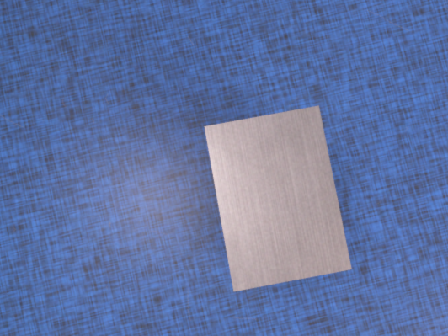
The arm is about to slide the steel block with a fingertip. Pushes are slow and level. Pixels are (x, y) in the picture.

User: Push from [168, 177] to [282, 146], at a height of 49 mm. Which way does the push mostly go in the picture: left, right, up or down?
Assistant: right

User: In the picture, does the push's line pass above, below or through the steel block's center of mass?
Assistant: Above it

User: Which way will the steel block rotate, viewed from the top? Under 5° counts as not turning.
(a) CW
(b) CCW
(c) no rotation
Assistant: a
